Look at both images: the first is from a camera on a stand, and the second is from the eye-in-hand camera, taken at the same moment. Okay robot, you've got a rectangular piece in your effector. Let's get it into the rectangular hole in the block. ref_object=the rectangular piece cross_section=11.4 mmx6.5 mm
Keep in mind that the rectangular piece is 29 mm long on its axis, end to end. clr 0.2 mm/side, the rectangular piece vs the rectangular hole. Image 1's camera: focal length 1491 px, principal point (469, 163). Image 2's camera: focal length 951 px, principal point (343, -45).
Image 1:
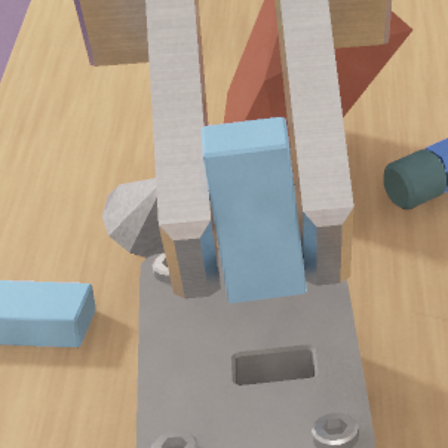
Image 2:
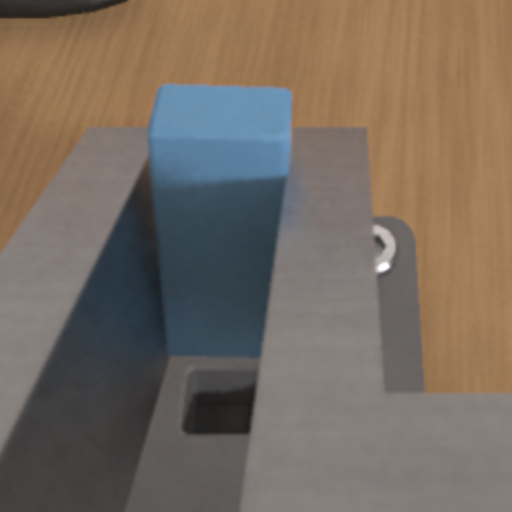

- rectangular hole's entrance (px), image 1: (274, 364)
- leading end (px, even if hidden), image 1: (266, 284)
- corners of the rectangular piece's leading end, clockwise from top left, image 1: (229, 275), (300, 266), (304, 293), (231, 303)
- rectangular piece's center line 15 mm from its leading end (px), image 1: (255, 210)
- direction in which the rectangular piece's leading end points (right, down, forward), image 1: [0.01, 0.75, 0.67]
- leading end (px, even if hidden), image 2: (228, 330)
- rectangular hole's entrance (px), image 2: (238, 399)
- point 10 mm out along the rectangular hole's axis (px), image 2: (230, 356)
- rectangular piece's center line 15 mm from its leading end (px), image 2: (225, 224)
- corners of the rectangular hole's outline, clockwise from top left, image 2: (187, 367), (293, 367), (291, 432), (179, 432)
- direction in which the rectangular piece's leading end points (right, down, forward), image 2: [-0.04, 0.85, 0.53]
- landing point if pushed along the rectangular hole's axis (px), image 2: (240, 398)
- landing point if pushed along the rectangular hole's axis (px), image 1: (273, 365)

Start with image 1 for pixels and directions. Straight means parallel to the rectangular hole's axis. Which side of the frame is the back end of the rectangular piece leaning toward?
Left

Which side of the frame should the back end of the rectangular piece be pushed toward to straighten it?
Right

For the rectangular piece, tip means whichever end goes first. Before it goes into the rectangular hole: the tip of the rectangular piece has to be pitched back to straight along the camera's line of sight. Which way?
Toward the lens

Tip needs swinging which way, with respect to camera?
Toward the camera.

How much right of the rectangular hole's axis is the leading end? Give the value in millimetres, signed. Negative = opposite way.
0
